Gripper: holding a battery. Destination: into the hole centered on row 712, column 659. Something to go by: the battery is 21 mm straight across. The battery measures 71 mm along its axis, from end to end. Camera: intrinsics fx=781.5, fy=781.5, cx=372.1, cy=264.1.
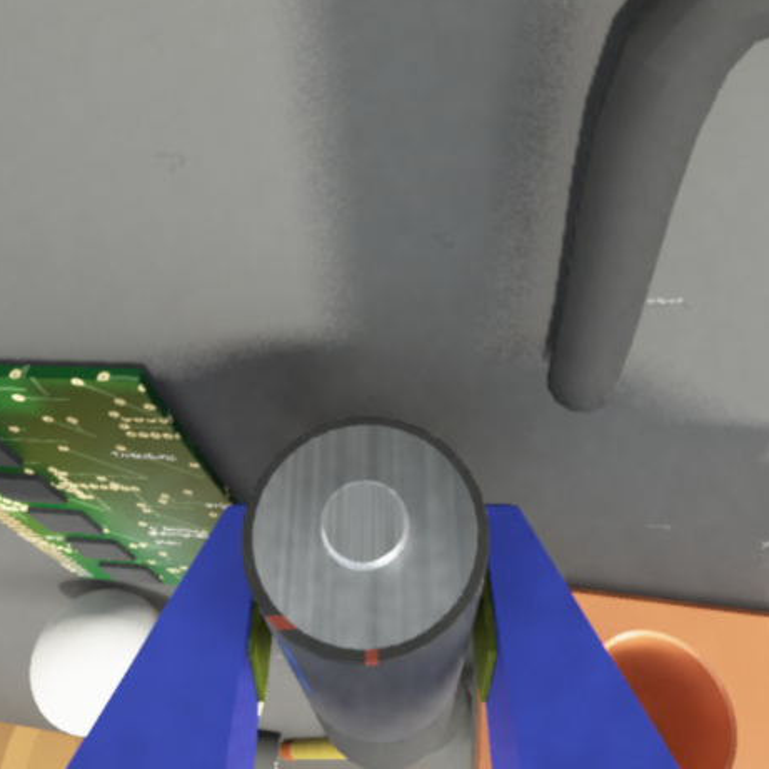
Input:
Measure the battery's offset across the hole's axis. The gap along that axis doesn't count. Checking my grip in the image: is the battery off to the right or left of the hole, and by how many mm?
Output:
Left, 42.7 mm
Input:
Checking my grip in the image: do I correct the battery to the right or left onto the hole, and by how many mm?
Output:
Right, 42.7 mm
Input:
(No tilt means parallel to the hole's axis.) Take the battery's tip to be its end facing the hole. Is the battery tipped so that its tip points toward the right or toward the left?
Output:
Its tip points toward the right.
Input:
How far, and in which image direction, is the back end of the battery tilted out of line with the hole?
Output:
3.5° to the left
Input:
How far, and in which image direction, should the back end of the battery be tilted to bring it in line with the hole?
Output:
3.5° to the right
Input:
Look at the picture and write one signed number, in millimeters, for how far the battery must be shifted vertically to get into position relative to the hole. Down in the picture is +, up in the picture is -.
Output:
+2.5 mm
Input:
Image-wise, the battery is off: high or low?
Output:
High
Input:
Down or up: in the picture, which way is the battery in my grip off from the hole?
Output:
up
